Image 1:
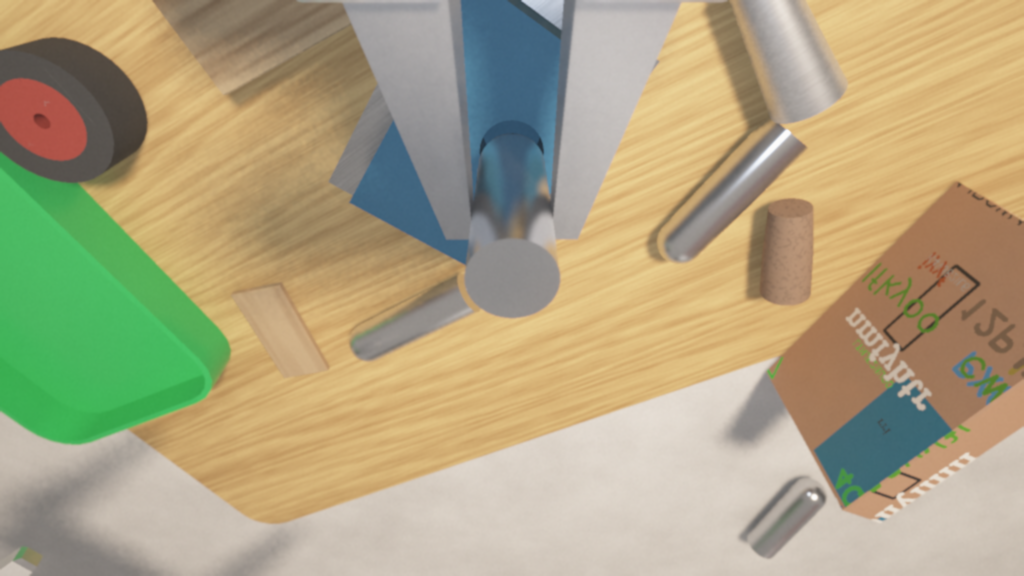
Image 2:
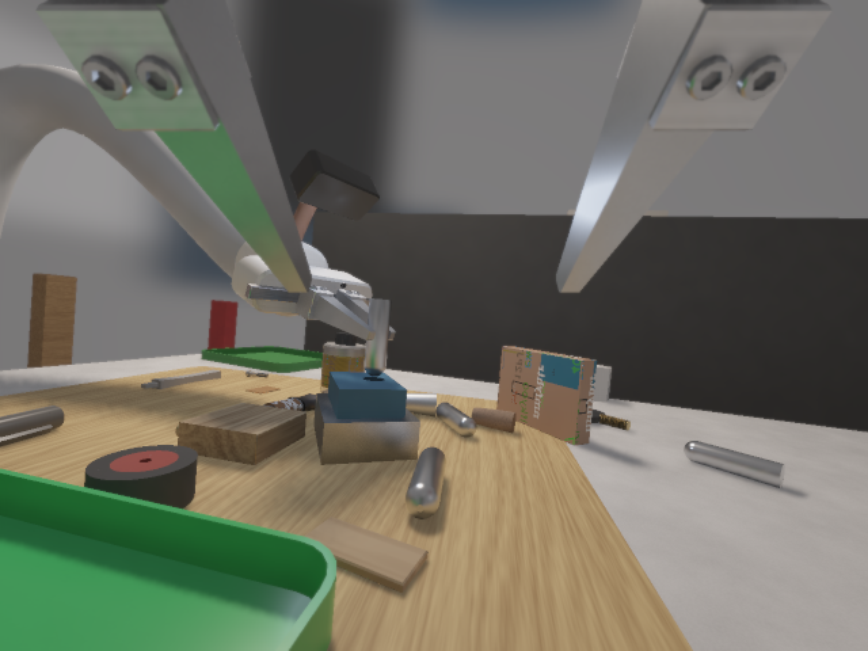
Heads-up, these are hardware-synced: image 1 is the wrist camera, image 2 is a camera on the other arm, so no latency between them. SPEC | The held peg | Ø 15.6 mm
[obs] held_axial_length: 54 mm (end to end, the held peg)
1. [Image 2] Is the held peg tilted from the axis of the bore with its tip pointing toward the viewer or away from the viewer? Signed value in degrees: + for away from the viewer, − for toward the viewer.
0

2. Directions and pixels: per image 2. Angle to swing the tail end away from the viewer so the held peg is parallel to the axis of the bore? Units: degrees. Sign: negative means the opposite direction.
0

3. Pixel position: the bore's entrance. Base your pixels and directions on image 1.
(511, 152)

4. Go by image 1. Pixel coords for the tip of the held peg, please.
(511, 155)

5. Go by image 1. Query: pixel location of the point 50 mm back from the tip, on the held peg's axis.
(512, 266)

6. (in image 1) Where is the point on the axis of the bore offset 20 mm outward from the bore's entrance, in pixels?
(511, 186)

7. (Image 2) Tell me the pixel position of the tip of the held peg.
(374, 376)

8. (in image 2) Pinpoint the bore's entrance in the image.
(373, 379)

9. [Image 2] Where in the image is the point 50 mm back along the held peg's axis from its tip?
(380, 305)

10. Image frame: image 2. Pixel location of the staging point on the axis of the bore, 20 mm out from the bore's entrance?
(376, 350)

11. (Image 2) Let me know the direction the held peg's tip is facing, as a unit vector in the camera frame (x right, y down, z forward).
[-0.09, 1.00, 0.02]

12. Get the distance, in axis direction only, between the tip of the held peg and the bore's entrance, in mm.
2.1 mm

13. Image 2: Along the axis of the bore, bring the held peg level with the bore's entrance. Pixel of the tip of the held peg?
(374, 379)

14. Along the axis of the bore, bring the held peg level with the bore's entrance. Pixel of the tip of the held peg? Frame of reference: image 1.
(511, 152)

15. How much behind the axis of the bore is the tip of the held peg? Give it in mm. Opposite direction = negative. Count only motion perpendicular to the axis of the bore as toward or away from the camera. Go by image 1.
0.1
